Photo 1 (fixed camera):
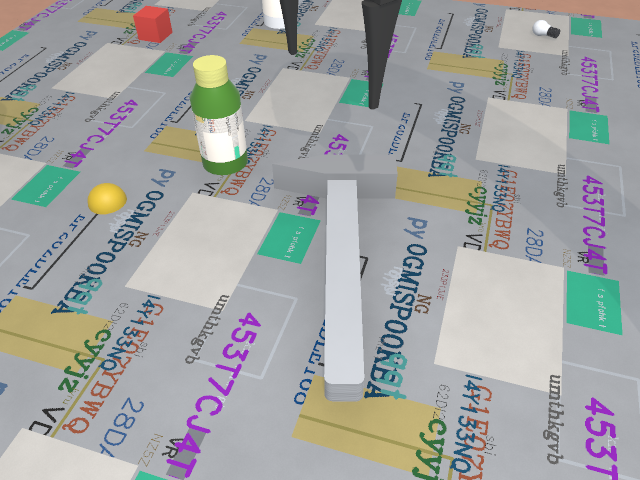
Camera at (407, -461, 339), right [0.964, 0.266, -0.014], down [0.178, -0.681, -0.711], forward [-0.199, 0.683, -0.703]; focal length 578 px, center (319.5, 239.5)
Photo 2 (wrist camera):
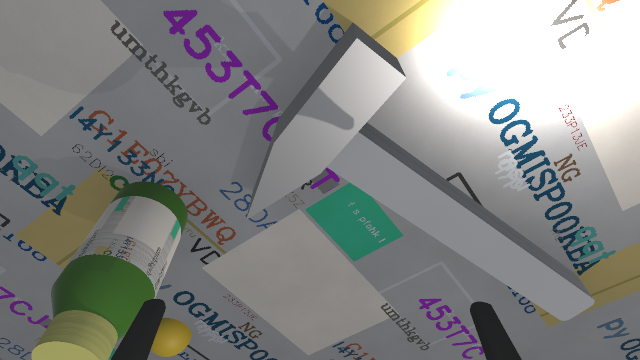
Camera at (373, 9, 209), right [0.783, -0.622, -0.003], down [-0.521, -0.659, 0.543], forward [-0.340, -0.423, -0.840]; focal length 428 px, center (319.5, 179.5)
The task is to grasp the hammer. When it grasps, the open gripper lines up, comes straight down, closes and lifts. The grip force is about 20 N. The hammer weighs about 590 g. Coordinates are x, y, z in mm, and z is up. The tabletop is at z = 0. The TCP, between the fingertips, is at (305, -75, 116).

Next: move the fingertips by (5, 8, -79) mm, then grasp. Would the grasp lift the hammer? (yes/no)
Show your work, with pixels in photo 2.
Open fingertips: (211, 155) and (421, 157)
Their height above the table: 38 mm
Way in: clear.
Between the pads: nothing. They close 10 mm short of it.
Answer: no

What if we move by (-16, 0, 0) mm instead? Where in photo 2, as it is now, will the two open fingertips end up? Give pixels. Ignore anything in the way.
(134, 323) and (427, 326)

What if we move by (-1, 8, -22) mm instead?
(166, 243) and (440, 246)
